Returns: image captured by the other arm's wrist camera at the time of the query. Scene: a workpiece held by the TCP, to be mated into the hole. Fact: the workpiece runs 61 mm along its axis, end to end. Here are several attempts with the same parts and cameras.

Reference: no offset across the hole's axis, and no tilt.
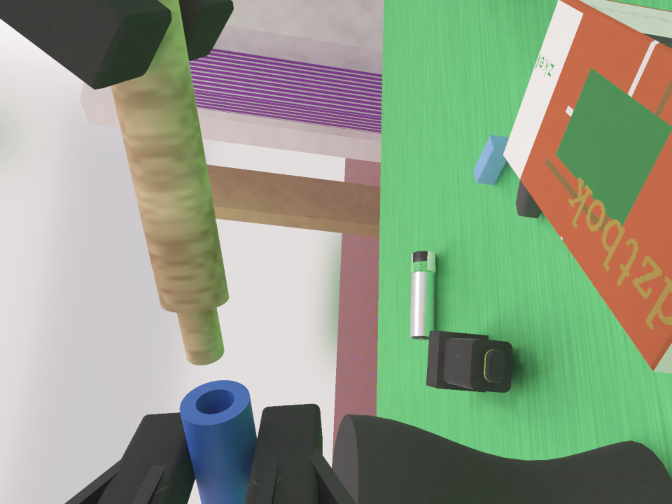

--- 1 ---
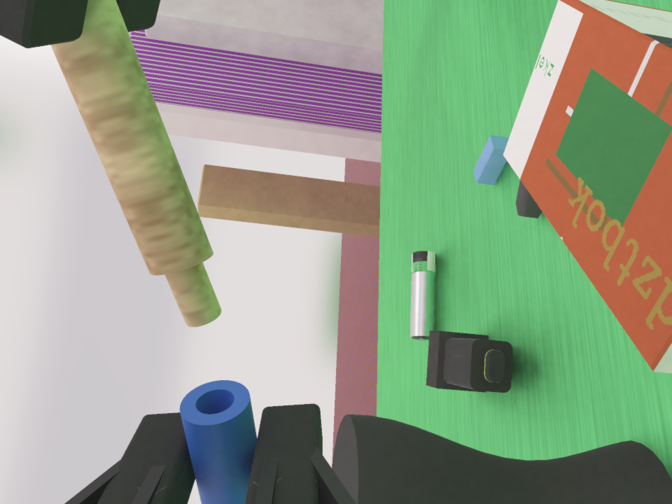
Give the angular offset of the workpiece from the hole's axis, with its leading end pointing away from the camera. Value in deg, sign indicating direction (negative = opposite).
-7

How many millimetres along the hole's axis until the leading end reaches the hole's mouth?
12 mm

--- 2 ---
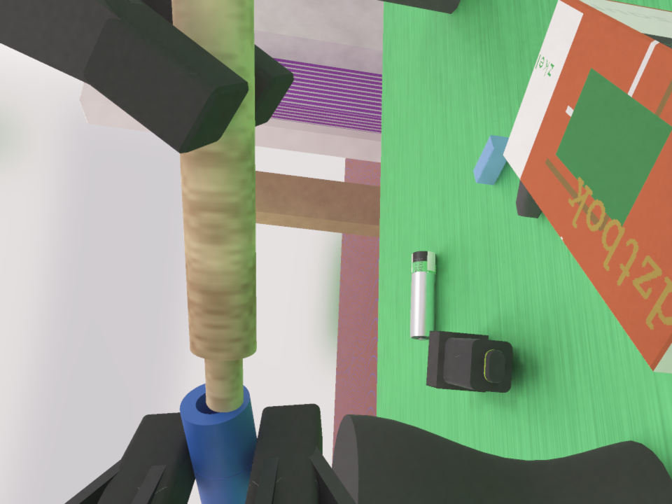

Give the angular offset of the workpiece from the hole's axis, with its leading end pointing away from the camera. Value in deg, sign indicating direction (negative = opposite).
-2

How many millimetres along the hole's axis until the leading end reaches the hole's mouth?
0 mm
